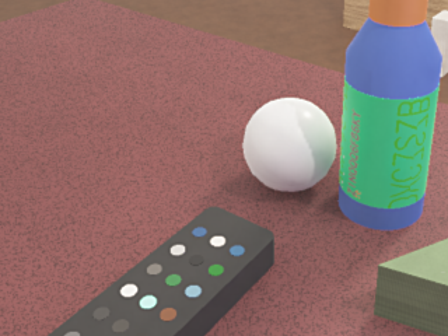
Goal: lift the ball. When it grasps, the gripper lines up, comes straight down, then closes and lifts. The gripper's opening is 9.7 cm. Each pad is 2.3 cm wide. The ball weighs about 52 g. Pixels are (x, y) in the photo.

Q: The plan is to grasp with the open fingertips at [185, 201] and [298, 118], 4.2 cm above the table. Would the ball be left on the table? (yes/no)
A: yes
